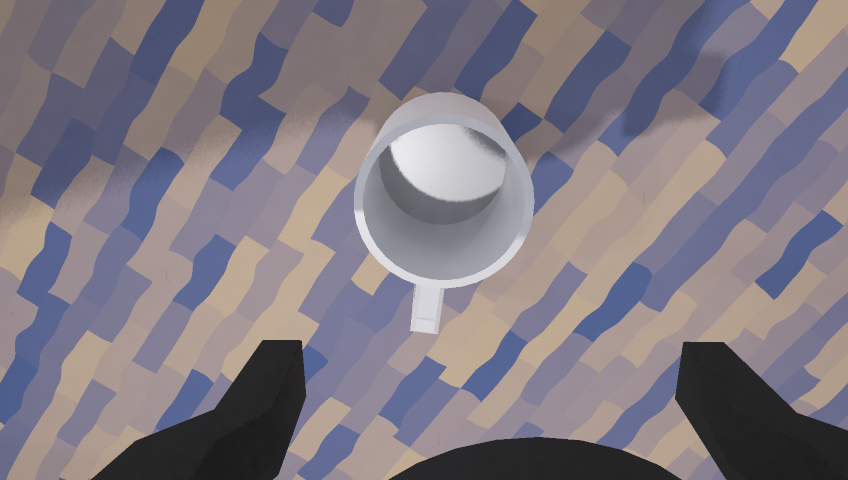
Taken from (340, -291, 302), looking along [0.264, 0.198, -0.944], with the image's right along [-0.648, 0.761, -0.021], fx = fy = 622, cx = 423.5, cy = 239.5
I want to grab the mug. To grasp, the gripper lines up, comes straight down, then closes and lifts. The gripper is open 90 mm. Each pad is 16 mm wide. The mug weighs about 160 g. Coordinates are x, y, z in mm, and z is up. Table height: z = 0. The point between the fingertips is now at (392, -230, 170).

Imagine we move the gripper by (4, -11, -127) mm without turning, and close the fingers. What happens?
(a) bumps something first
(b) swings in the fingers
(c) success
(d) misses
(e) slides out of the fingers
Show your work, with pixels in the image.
Open fingertips: (338, 206) and (547, 206)
Their height above the table: 43 mm
Way in: clear.
The fingers overlap it by 32 mm from their tips.
Width at the pads: 67 mm
Once gripped, the pads press on it about 10° from head-on.
Weight: about 160 g
Center of mass: (440, 192), 4 mm horizontally from the middle of where it's gripped
The pads can hold that.
Answer: c

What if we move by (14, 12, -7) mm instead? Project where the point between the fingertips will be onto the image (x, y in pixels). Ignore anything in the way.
(484, 418)

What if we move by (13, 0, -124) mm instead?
(447, 239)

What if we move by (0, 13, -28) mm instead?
(515, 344)

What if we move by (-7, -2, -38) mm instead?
(492, 281)
